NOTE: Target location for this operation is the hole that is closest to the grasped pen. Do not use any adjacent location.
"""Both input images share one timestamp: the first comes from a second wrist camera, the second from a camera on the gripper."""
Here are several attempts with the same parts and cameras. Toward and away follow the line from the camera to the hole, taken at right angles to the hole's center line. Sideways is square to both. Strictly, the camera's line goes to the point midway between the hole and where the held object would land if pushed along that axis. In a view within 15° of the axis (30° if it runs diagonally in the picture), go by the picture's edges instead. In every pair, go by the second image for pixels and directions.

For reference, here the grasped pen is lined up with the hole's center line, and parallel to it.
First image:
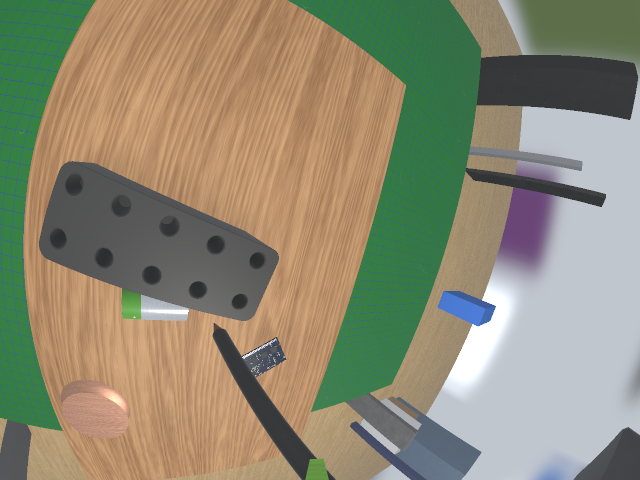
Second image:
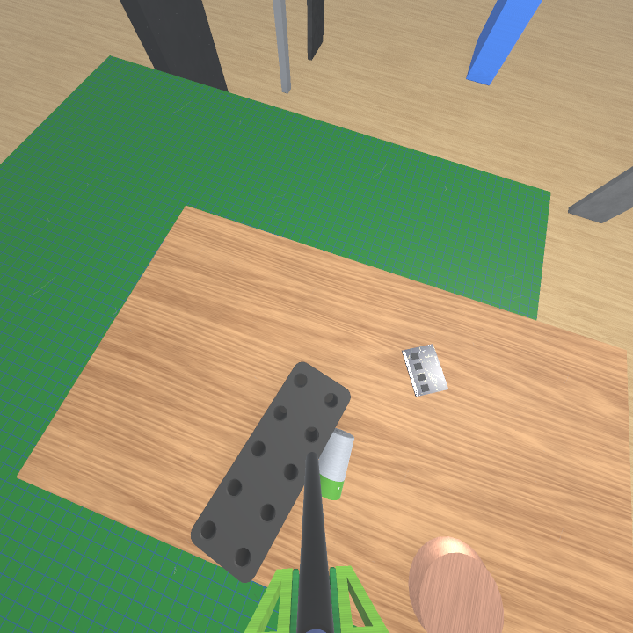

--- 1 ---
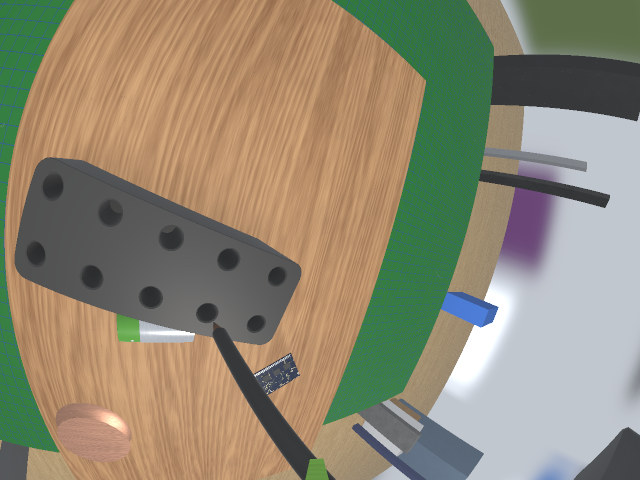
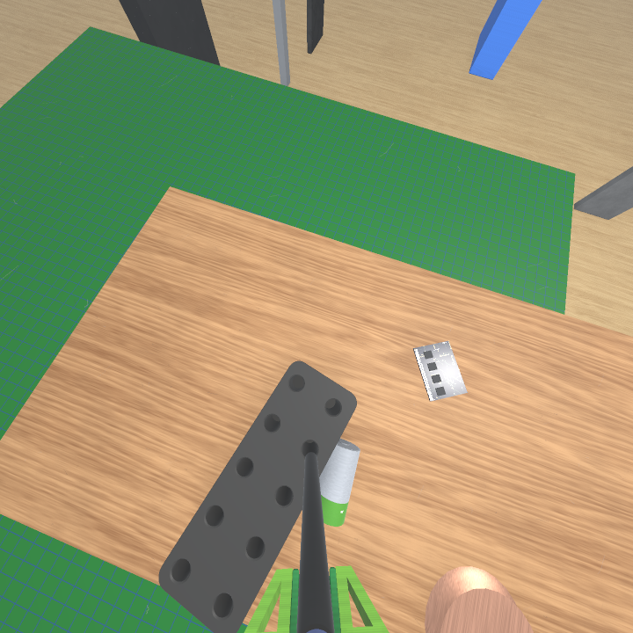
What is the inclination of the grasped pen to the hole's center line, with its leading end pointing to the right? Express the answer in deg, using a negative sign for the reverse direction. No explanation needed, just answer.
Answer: -0.3
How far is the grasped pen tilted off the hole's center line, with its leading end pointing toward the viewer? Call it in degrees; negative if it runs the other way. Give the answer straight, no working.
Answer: 0.0
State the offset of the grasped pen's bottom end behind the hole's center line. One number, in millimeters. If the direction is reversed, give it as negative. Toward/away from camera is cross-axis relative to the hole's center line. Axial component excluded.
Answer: -1.2

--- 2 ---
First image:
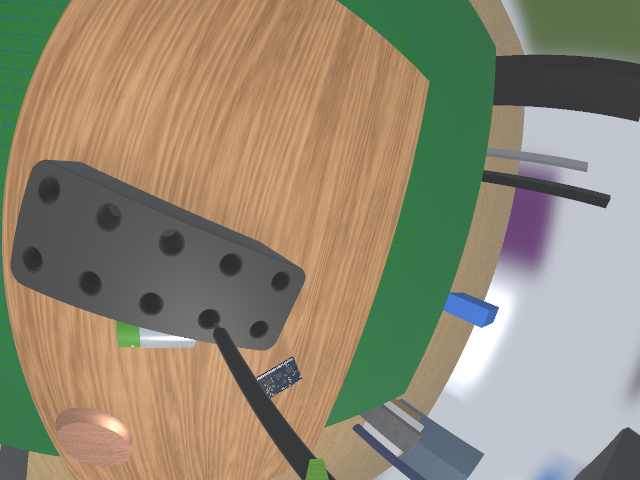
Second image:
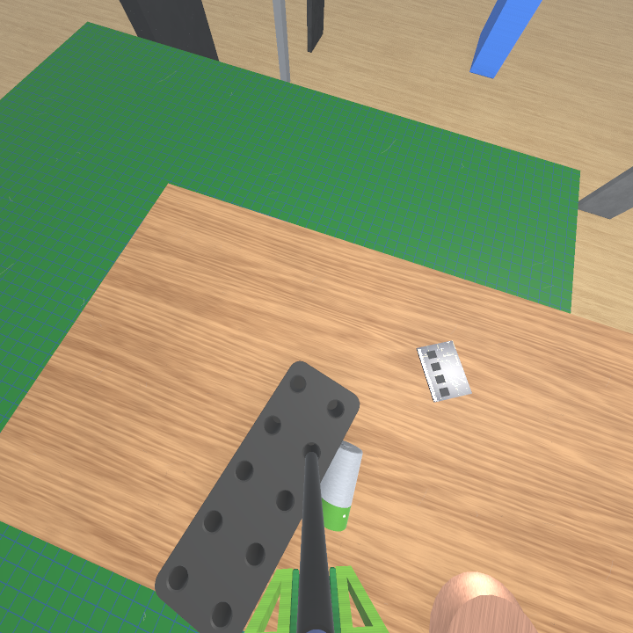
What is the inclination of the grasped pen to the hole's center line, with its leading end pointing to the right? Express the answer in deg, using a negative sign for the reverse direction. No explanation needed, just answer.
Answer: -0.2
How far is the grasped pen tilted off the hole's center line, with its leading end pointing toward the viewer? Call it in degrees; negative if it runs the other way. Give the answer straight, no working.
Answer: 0.1
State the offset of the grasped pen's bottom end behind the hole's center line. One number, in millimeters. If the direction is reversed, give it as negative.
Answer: -1.9

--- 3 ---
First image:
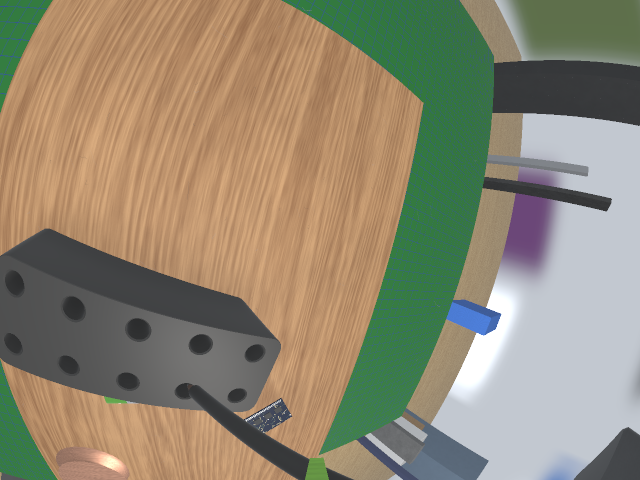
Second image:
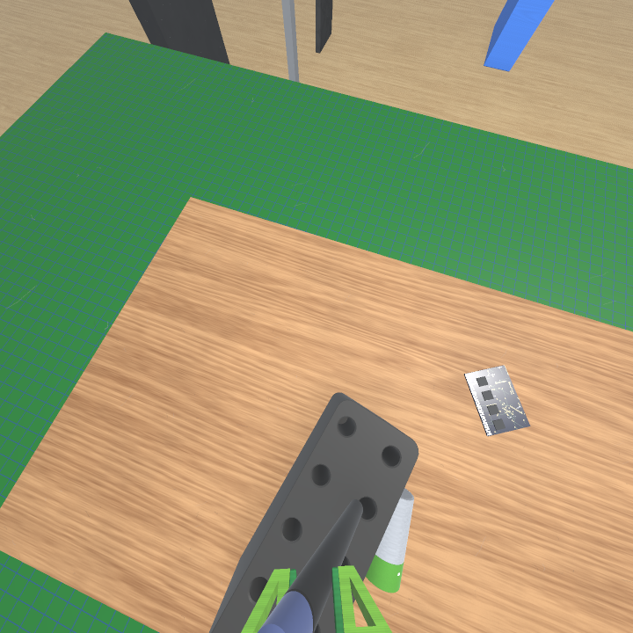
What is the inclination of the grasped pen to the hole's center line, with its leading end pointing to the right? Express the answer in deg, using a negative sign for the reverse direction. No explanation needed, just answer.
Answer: 9.6
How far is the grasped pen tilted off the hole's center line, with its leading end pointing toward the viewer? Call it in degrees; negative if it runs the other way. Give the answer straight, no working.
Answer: -20.7
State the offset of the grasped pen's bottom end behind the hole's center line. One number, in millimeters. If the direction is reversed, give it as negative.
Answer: -4.7

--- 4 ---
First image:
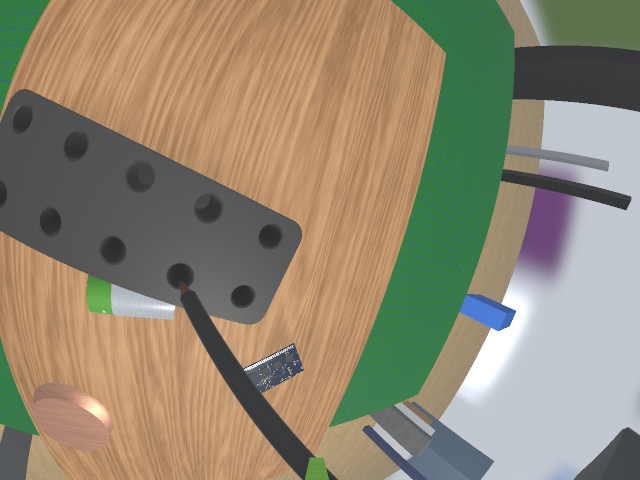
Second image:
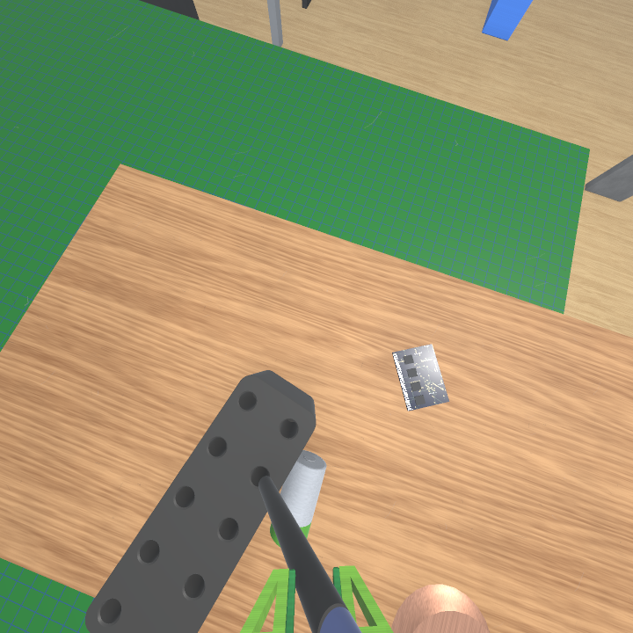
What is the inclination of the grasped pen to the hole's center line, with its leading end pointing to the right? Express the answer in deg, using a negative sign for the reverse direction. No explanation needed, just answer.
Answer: -13.0
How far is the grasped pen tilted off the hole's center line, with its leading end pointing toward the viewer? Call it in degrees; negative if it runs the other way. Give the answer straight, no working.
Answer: -18.3
